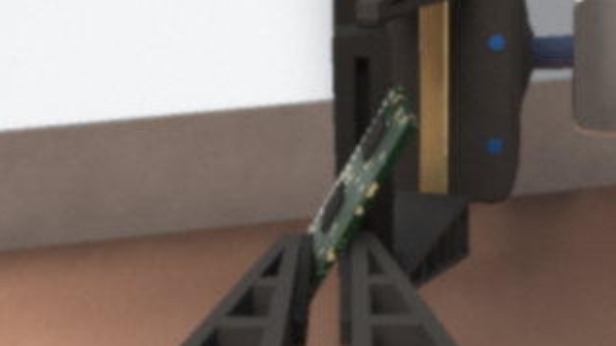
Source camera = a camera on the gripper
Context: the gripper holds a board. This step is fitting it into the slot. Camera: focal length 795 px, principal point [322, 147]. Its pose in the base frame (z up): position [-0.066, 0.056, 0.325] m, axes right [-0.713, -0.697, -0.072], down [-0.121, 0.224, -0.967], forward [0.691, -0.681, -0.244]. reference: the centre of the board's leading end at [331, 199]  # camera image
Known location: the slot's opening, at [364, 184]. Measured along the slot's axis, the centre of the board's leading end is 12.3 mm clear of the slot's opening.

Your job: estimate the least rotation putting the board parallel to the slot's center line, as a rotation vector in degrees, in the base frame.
[0, 0, 0]
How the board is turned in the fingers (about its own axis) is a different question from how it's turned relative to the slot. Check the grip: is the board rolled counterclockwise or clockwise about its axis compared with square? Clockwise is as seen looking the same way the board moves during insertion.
clockwise
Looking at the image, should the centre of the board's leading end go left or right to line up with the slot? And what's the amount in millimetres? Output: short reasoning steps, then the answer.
Leading end at [331, 199], slot at [364, 184]
Gap along the axis ≈ 12.3 mm
Pushed straight in, it lands at [333, 181]
Its miss has a component of 31.2 px left
Scale that way ≈ 4.81 px/mm
Offset = 31.2 / 4.81 = 6.5 mm
So: 6.5 mm right
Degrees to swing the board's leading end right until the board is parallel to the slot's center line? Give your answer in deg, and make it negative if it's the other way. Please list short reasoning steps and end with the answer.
Leading end at [331, 199]
30 mm back along its center line: [327, 257]
If it were straight, that would be at [327, 257]
The difference has a component of 0.0 px left
At about 6.39 px/mm, that's 0.0 / 6.39 = 0.0 mm
Its tail end leans asin(0.0 / 30) = 0° that way
So: 0
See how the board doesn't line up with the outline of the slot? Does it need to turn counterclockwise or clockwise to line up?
counterclockwise
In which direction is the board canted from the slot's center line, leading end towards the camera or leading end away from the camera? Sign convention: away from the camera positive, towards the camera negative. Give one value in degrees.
0
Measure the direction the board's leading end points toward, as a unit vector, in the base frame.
[0.67, -0.74, 0.00]
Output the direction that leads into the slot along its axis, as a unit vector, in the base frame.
[0.67, -0.74, 0.00]
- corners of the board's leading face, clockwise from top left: [394, 85], [401, 89], [273, 304], [266, 300]
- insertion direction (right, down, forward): [0.04, -0.24, 0.97]
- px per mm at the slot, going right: 4.8
